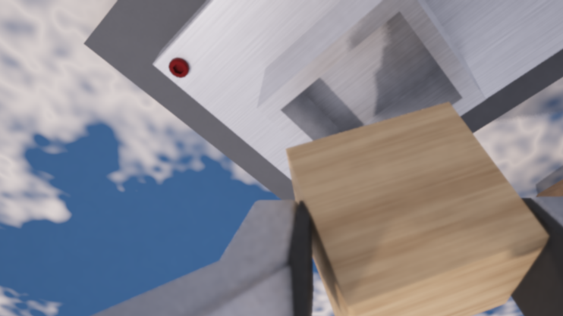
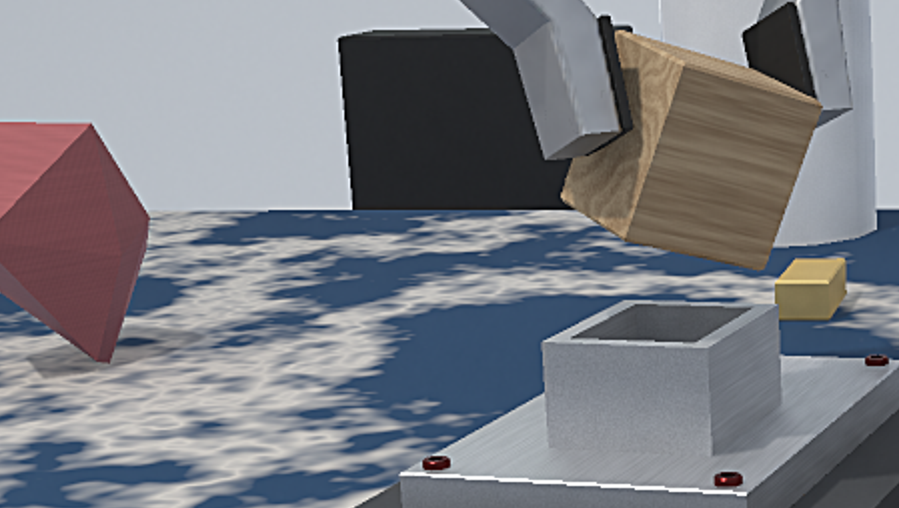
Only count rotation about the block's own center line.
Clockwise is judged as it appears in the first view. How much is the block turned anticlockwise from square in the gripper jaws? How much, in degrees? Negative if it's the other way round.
3
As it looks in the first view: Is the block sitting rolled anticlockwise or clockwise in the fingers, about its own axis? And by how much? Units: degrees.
Anticlockwise, 3°
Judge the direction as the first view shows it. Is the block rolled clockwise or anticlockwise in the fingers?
Anticlockwise
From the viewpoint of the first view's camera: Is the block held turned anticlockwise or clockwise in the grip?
Anticlockwise
